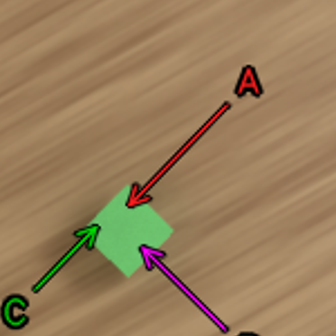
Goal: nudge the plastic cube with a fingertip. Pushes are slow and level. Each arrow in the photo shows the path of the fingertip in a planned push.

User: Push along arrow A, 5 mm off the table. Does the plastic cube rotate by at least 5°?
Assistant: Yes.
